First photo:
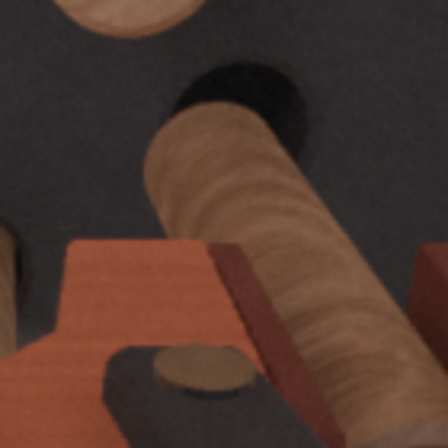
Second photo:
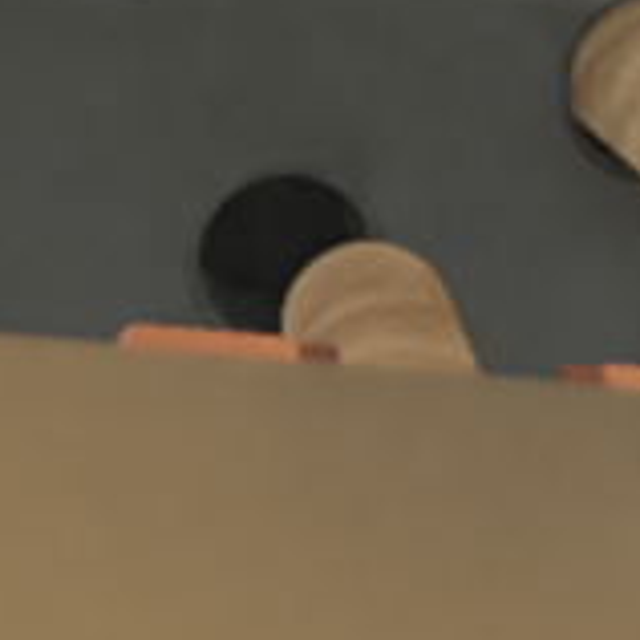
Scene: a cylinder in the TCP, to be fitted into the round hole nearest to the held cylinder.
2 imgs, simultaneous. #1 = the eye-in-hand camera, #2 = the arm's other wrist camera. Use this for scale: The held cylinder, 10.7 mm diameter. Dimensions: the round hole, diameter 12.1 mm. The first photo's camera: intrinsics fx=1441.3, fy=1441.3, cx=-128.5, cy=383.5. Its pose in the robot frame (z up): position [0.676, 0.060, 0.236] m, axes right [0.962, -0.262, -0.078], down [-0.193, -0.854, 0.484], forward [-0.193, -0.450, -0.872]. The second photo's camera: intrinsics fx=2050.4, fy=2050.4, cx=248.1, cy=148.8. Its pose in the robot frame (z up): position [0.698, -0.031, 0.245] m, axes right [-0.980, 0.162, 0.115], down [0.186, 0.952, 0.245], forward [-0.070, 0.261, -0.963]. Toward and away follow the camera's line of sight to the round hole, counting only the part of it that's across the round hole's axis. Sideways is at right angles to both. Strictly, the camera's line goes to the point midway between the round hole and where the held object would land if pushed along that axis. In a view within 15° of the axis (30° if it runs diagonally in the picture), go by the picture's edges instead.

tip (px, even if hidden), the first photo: (208, 163)
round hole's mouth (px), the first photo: (239, 133)
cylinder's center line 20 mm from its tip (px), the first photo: (267, 264)
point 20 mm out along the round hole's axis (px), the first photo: (278, 222)
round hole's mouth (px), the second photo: (287, 263)
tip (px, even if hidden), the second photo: (365, 319)
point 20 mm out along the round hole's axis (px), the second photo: (333, 365)
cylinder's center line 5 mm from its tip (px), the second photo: (373, 345)
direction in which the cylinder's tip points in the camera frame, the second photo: [-0.04, -0.24, 0.97]
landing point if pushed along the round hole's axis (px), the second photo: (342, 275)
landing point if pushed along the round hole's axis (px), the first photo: (195, 125)
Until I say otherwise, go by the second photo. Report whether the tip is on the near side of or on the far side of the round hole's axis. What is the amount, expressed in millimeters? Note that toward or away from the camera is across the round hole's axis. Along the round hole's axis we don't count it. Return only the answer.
2.5 mm to the far side
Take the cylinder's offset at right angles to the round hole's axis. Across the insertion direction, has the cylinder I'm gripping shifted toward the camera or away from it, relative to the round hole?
It has shifted away from the camera.
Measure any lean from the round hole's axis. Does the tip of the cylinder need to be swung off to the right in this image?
No.
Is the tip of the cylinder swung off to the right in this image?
Yes.
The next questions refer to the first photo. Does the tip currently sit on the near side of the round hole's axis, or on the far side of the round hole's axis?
near side
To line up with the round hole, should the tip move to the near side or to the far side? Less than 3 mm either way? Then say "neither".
neither
